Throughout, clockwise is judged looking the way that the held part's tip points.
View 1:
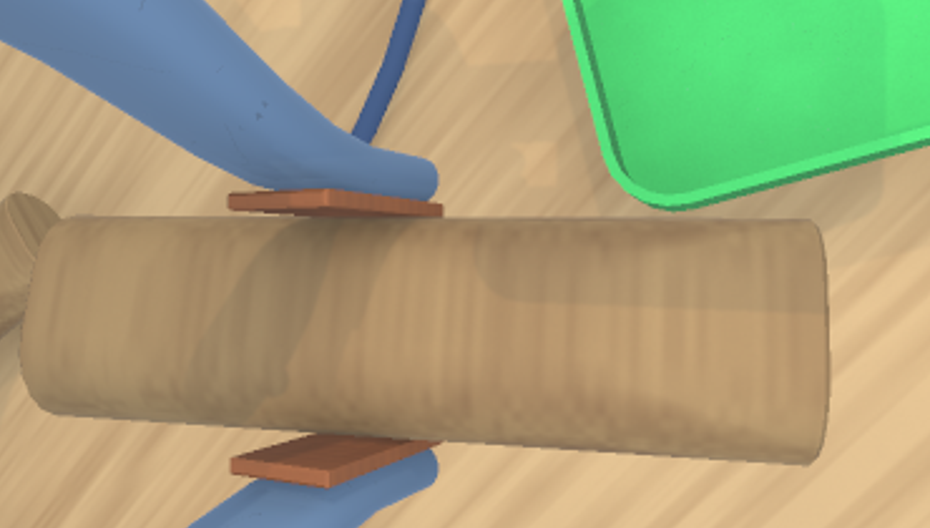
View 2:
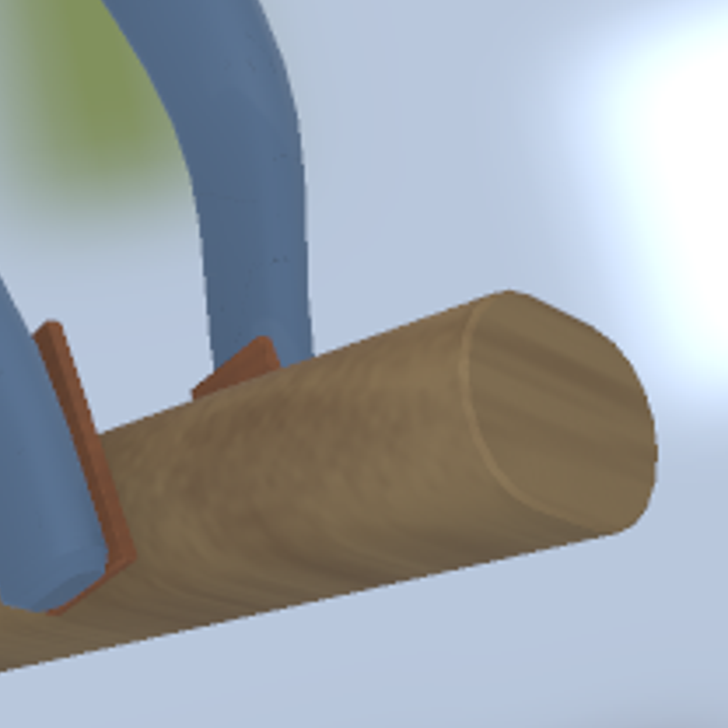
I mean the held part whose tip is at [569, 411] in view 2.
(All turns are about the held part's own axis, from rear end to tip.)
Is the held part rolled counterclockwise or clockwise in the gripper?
Counterclockwise
